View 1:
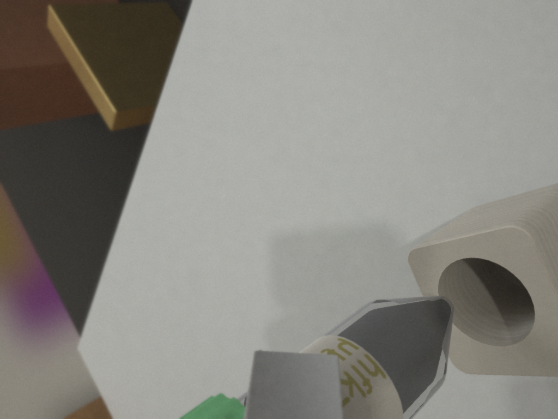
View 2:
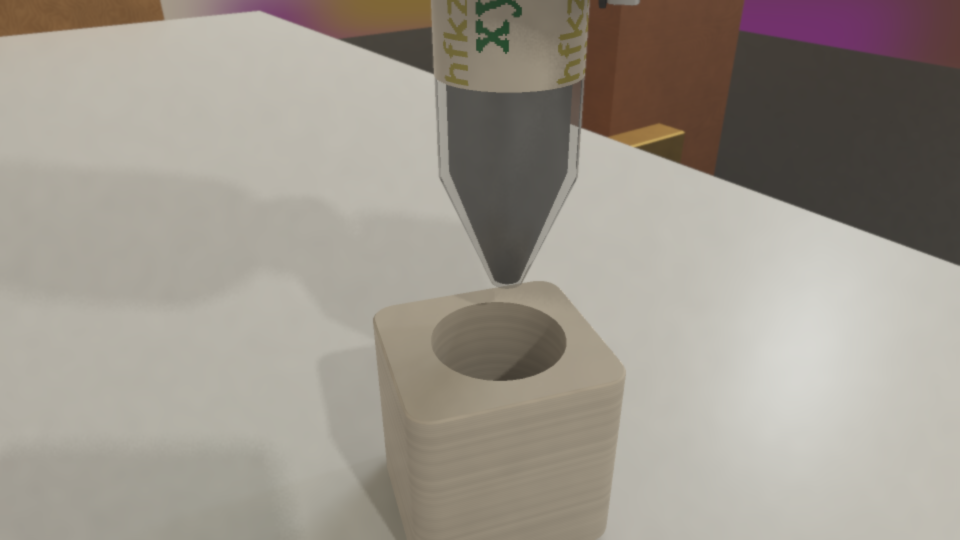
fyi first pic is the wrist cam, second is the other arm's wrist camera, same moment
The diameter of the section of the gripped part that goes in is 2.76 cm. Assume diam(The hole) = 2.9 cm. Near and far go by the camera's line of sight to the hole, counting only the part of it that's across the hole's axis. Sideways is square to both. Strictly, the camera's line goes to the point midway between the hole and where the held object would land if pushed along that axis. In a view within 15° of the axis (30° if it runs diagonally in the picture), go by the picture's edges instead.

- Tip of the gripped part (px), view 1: (443, 306)
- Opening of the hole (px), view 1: (482, 302)
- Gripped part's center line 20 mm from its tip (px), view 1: (407, 338)
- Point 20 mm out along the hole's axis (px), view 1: (451, 333)
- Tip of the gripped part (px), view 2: (506, 280)
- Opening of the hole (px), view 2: (498, 338)
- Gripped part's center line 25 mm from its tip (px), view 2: (508, 171)
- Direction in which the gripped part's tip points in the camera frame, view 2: [0.01, 0.87, 0.49]
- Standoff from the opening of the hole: 9.9 mm
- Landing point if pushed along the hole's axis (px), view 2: (506, 318)
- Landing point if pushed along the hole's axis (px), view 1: (458, 292)
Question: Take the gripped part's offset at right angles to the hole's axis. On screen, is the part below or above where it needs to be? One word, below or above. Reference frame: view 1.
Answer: above
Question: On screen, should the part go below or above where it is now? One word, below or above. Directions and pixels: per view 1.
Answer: below
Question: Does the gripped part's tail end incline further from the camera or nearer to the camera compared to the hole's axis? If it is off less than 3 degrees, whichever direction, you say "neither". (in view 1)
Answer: neither
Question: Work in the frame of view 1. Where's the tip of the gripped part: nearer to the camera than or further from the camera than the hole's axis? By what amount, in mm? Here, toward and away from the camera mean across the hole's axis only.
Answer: Further, 3.6 mm
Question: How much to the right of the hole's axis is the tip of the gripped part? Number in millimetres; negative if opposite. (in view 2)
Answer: 1.6
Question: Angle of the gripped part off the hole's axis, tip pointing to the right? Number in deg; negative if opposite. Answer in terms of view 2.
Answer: 0
